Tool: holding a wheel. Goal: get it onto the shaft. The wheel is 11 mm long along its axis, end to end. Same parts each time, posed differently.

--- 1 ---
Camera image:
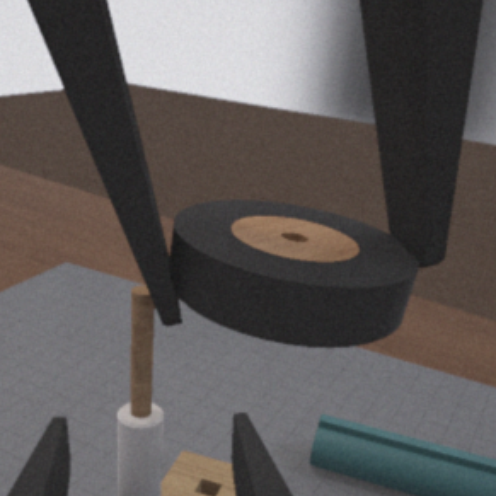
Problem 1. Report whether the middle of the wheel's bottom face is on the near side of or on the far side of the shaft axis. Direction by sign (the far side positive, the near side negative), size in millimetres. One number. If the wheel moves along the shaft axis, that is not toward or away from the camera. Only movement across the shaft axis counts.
-2.1

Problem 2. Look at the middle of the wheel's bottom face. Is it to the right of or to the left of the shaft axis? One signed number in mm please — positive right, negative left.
25.8

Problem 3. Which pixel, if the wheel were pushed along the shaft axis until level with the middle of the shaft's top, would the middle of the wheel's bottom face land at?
[281, 304]

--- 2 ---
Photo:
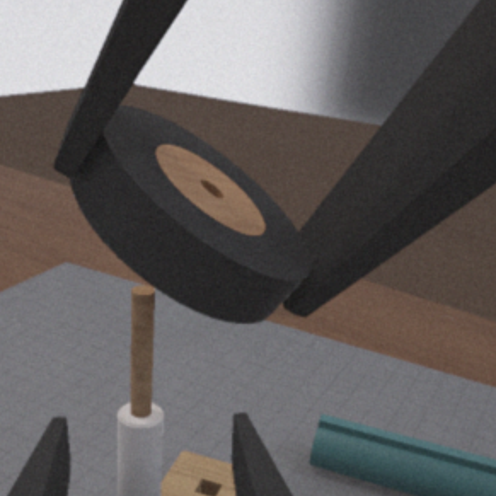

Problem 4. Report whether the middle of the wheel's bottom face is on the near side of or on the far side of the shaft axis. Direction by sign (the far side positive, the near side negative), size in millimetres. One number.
-4.6

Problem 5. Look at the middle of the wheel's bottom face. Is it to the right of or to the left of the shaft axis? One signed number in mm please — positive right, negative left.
5.5

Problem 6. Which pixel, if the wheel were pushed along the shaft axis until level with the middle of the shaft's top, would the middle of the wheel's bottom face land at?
[172, 301]

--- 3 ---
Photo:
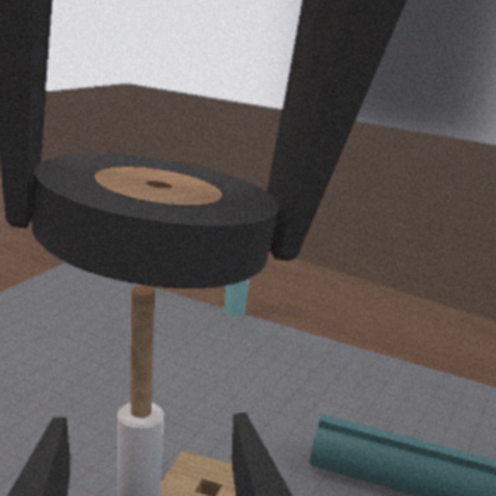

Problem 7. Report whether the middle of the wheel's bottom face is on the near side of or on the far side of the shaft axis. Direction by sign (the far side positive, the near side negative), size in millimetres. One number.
0.2

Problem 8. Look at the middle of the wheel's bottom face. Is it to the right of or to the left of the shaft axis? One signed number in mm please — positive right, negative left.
1.2

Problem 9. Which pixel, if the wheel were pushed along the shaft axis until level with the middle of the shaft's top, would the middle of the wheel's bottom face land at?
[149, 289]

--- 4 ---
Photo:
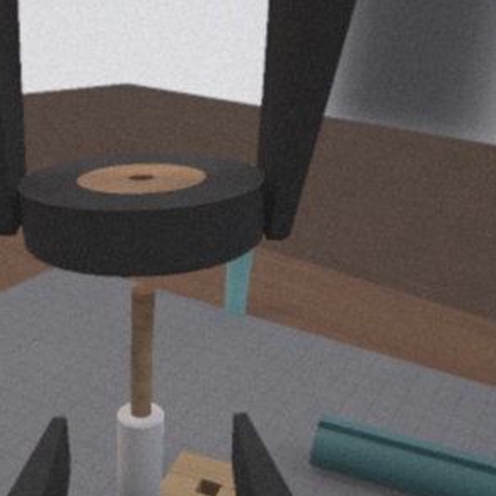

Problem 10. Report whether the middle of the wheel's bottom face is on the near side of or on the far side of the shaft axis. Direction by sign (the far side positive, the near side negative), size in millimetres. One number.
0.1

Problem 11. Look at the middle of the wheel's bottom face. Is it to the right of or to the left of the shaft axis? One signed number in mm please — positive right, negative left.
0.0

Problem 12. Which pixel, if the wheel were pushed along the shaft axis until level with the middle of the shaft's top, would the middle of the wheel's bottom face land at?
[143, 289]

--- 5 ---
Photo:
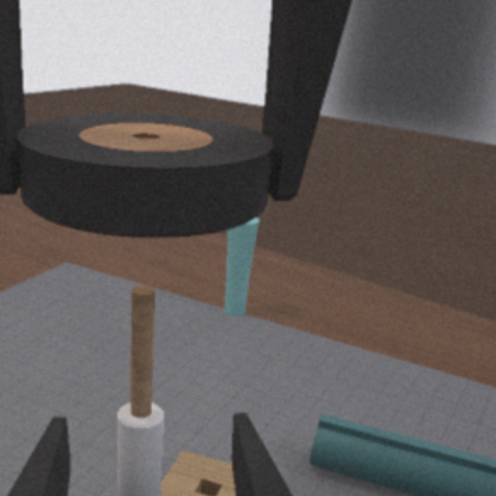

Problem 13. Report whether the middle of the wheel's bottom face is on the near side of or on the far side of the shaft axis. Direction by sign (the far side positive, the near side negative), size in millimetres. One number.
0.0

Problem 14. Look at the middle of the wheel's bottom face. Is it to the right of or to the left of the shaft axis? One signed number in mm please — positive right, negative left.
0.0

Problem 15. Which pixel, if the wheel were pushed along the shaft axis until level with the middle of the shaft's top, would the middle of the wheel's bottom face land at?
[143, 290]
